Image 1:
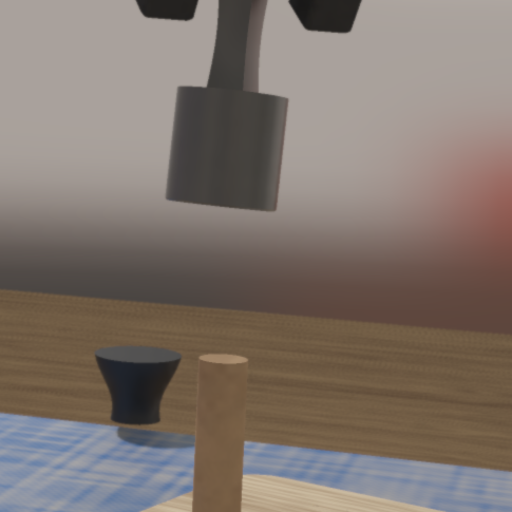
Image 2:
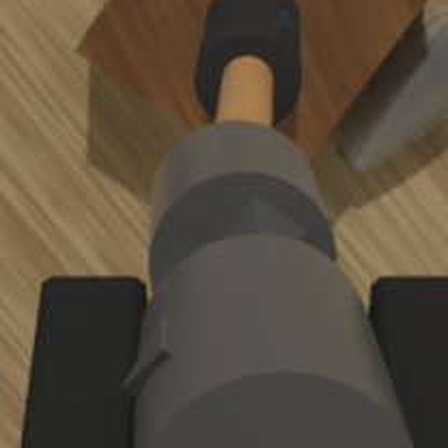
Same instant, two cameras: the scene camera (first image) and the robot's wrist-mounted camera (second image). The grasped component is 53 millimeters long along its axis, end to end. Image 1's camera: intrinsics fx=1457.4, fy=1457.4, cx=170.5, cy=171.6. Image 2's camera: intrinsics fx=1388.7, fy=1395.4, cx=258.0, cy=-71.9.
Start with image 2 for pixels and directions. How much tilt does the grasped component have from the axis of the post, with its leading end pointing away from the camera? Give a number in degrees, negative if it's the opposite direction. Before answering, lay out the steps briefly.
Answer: Leading end at [234, 200]
30 mm back along its center line: [254, 337]
If it were straight, that would be at [219, 353]
The difference has a component of 18.1 px closer to the camera
At about 12.9 px/mm, that's 18.1 / 12.9 = 1.4 mm
Its back end leans asin(1.4 / 30) = 3° that way, so its leading end points farther from the camera
So: +3

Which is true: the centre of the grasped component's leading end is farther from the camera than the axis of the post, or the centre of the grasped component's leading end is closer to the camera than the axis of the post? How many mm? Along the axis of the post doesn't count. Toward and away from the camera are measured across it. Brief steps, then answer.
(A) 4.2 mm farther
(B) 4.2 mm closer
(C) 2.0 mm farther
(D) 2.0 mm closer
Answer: Image 2: leading end at [234, 200], post at [239, 167]
Image 1: leading end at [220, 205], post at [223, 358]
Let g be the gap along the axis, d the offset away from image 2's camera, and s the offset to the right in image 2
s ≈ -0.2 mm
In image 2 it looks 3.1 mm out along the axis: 0.34 g + 0.94 d = 3.1
In image 1 it looks 21.1 mm out along the axis: 0.98 g - 0.18 d + 0.05 s = 21.1
Solving: g = 20.8 mm, d = -4.2 mm
So: B

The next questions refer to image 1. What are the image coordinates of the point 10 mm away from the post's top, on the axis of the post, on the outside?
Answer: [226, 286]

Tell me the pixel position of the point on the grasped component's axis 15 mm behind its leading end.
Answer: [232, 98]

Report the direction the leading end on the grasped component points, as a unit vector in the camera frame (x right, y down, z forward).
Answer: [-0.11, 0.99, 0.00]

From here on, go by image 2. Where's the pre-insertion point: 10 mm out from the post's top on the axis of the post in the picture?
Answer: [236, 201]

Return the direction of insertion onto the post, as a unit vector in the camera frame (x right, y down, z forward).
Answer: [0.02, -0.18, 0.98]

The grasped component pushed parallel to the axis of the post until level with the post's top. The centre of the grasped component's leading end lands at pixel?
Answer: [241, 129]

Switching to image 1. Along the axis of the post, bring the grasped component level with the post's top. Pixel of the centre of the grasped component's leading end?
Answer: [213, 352]

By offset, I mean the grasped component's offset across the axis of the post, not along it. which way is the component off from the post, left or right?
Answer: left

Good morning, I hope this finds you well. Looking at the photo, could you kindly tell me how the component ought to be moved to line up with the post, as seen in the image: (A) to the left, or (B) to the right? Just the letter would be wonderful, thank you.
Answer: B
